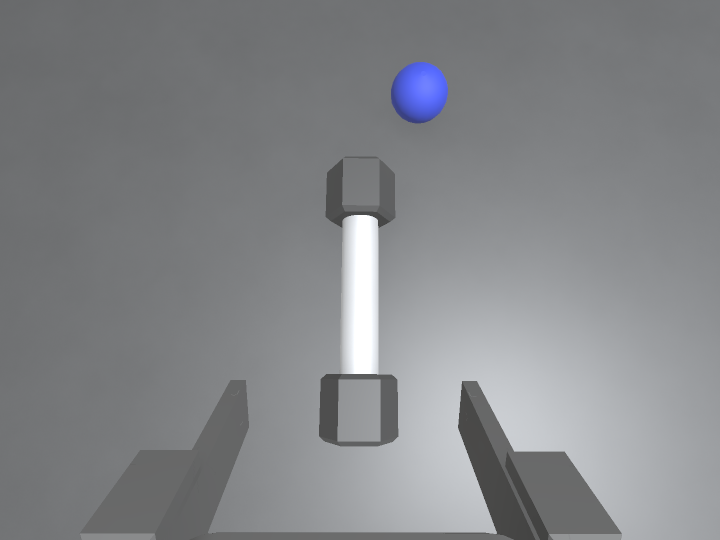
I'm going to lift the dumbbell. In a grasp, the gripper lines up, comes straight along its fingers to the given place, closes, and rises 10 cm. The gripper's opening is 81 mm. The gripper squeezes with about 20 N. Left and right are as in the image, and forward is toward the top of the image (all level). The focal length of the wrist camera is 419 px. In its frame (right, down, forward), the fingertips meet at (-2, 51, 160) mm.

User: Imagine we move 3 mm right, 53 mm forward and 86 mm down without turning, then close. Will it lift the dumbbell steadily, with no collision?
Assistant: No

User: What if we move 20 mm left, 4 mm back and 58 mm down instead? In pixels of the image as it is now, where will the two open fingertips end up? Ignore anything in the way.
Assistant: (235, 404) and (393, 405)

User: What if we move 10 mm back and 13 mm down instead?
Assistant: (254, 427) and (453, 428)

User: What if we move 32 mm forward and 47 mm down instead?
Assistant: (274, 332) and (433, 333)

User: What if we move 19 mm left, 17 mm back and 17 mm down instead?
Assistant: (208, 444) and (405, 444)
